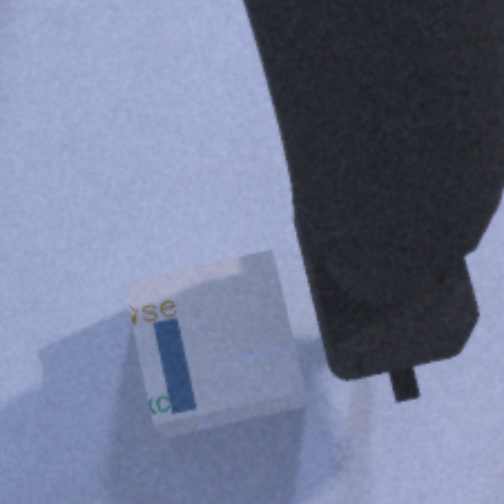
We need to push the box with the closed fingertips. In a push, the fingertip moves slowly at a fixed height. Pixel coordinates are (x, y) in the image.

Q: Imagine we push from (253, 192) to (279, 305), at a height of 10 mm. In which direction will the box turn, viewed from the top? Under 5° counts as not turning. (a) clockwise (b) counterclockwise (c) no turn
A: a
